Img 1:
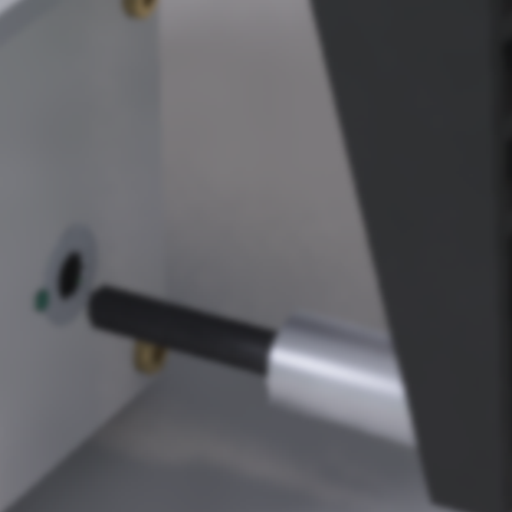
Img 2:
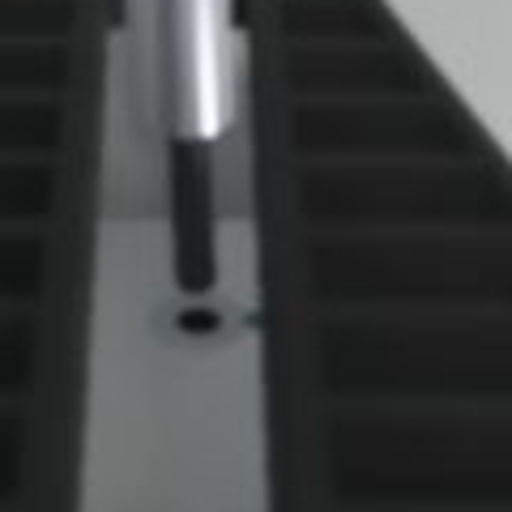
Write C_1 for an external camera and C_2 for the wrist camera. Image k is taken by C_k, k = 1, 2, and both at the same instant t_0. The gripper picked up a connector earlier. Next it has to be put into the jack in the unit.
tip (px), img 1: (94, 304)
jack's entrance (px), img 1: (70, 275)
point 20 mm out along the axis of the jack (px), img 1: (283, 334)
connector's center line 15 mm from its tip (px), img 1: (256, 349)
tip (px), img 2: (196, 286)
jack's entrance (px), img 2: (198, 321)
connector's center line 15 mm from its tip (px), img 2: (189, 144)
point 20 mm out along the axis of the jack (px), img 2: (199, 131)
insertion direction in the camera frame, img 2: [0.00, 0.93, 0.36]
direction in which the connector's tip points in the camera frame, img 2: [0.04, 0.94, 0.34]
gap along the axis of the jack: 0.21 cm
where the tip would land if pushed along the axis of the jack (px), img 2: (195, 305)
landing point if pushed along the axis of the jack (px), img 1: (72, 298)

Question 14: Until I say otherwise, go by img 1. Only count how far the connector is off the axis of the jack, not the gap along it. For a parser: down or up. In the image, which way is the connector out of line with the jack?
down

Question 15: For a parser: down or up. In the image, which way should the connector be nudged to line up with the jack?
up

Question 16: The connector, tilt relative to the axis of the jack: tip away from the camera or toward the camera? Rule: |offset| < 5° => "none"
none

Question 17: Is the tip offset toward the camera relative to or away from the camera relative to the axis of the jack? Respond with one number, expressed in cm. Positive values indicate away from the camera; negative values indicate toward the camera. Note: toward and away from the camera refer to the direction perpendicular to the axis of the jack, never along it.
0.15

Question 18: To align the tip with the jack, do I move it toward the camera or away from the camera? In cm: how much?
0.15 cm toward
